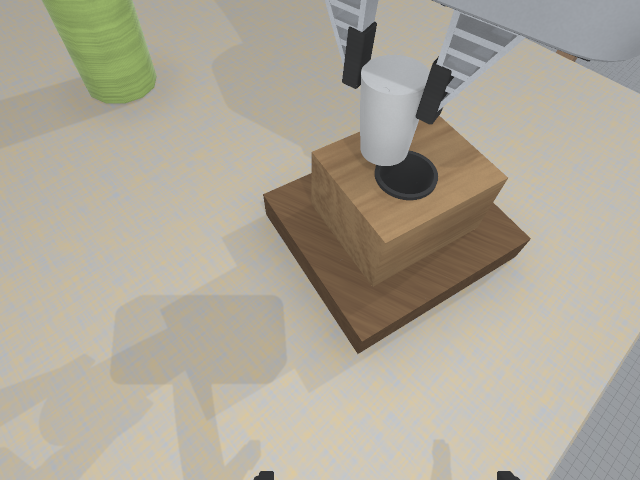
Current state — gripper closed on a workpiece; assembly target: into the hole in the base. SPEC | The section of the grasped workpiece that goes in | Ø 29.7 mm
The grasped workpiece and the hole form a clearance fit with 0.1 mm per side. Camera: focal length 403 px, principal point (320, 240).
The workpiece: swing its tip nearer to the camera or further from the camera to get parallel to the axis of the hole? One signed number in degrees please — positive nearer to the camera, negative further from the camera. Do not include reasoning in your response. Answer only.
-2

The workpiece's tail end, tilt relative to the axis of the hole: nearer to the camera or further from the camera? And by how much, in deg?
2° further

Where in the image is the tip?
(384, 149)

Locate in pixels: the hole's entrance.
(406, 172)

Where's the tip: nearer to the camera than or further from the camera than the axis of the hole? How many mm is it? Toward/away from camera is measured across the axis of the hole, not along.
7.5 mm further

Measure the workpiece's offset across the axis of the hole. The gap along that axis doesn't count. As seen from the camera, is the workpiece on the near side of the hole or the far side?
far

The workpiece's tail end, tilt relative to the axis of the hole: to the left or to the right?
left

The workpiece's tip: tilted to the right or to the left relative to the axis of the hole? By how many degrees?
3° right

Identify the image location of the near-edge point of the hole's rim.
(401, 193)

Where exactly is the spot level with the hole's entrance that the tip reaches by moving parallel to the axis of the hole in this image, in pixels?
(382, 157)

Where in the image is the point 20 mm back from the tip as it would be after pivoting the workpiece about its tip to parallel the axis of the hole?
(390, 120)

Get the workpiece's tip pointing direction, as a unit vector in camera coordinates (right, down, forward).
[0.01, 0.57, 0.82]

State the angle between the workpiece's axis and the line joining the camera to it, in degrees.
48

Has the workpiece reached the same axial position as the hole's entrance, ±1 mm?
no

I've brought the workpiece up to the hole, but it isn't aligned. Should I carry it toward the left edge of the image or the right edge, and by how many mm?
The right edge, 14.9 mm

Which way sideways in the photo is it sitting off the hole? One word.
left
